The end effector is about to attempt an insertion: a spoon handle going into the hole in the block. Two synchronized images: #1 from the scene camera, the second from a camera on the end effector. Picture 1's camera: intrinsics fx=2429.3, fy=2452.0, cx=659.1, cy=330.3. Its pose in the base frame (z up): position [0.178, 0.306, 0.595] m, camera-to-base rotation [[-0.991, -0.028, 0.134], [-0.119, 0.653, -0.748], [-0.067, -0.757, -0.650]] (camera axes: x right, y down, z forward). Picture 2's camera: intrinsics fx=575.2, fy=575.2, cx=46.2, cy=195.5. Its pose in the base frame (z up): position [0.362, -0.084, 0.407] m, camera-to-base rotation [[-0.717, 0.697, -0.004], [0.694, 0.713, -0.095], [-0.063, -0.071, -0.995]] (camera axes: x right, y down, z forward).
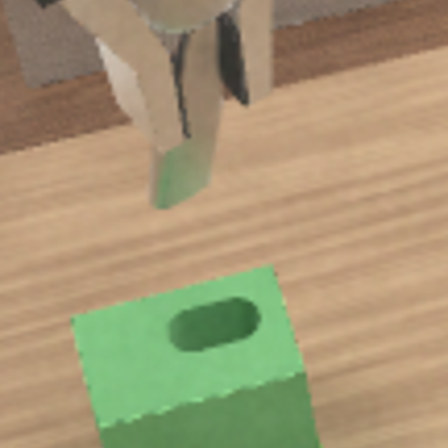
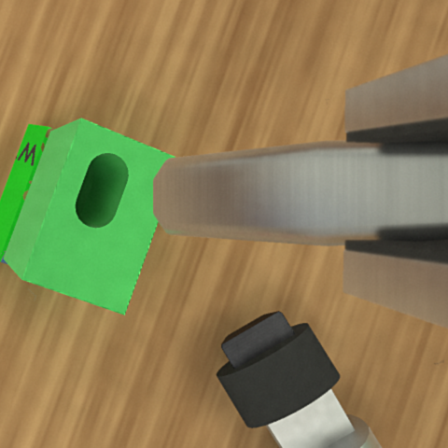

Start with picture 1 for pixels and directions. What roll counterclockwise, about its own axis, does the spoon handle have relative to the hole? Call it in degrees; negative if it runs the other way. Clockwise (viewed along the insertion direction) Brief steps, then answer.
Across its leading end, its midline runs from [160, 205] to [196, 185]
Matched to the hole, that would run from [158, 199] to [199, 191]
So it's rolled about 20° counterclockwise
Final answer: 20

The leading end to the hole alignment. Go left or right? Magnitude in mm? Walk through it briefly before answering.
Leading end at [178, 195], hole at [214, 324]
Gap along the axis ≈ 45.5 mm
Pushed straight in, it lands at [207, 320]
Its miss has a component of 5.6 px left
Scale that way ≈ 4.54 px/mm
Offset = 5.6 / 4.54 = 1.2 mm
Final answer: Right, 1.2 mm

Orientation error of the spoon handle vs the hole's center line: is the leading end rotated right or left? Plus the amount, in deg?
Left, 8 degrees

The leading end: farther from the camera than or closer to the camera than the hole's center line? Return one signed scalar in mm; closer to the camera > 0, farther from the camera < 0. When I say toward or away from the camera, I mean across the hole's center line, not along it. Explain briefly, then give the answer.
Picture 1: leading end at [178, 195], hole at [214, 324]
Picture 2: leading end at [159, 196], hole at [102, 190]
Let g be the gap along the axis, d the offset away from picture 1's camera, and s the offset to the right in picture 1
s ≈ -1.2 mm
In picture 1 it looks 27.7 mm out along the axis: 0.58 g + 0.81 d = 27.7
In picture 2 it looks 11.3 mm out along the axis: 0.28 g - 0.9 d + 0.33 s = 11.3
Solving: g = 45.9 mm, d = 1.3 mm
Final answer: -1.3

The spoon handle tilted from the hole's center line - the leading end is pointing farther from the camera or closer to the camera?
Farther
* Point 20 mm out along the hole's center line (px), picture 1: [202, 271]
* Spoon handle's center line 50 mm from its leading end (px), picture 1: [192, 81]
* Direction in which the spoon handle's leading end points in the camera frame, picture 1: [-0.23, 0.38, 0.90]
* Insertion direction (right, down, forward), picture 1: [-0.02, 0.57, 0.82]
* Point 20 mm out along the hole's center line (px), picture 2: [125, 191]
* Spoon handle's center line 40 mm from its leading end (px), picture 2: [349, 192]
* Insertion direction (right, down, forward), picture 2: [-0.19, -0.02, 0.98]
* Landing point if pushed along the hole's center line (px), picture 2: [95, 192]

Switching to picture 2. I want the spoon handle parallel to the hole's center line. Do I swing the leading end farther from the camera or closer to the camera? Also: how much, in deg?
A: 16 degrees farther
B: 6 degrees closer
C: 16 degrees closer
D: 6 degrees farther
A

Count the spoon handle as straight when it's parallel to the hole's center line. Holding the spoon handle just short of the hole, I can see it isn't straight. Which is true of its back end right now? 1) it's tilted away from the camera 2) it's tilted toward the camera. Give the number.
1
